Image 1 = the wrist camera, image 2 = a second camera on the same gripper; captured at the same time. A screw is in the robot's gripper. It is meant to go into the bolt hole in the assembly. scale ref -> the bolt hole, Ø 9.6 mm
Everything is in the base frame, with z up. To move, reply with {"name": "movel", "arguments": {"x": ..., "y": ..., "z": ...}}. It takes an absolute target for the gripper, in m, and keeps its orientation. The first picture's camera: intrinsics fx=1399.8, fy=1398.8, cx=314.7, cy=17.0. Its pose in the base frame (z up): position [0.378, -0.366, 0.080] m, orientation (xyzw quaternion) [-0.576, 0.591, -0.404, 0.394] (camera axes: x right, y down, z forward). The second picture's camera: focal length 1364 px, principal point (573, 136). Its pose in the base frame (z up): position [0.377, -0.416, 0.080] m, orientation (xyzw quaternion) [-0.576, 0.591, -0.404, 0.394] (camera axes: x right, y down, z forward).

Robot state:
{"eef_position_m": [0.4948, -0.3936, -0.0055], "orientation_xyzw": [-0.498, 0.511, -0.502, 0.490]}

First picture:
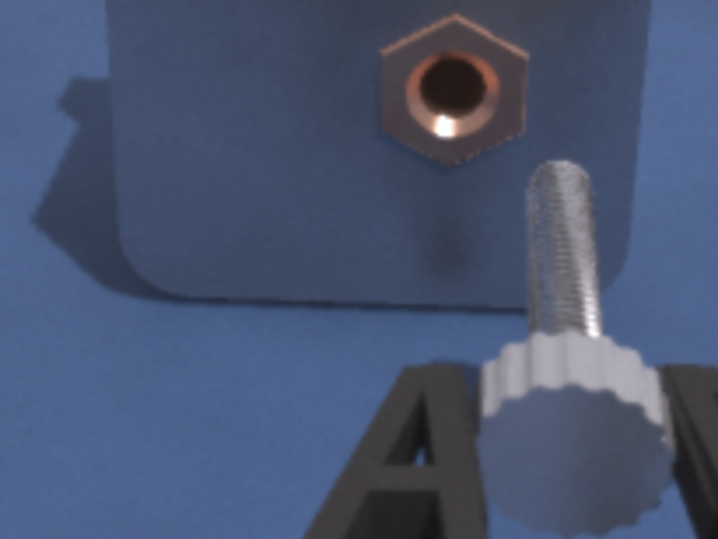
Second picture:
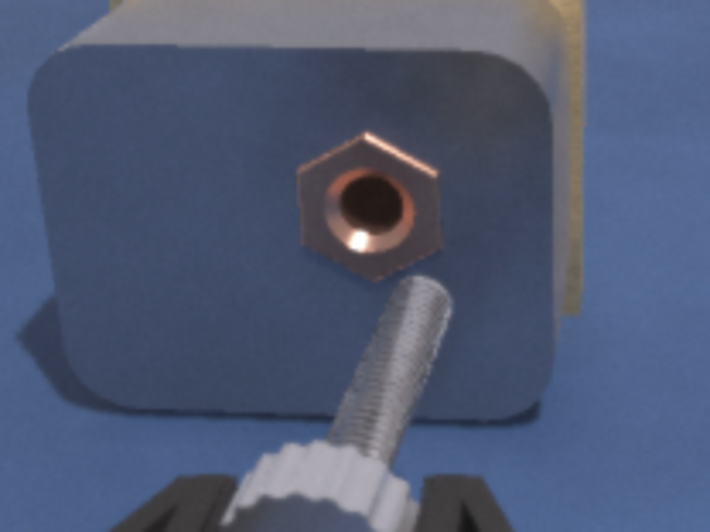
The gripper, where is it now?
[0.4948, -0.3936, -0.0055]
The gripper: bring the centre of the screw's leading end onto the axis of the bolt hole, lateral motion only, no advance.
{"name": "movel", "arguments": {"x": 0.4959, "y": -0.3813, "z": -0.0053}}
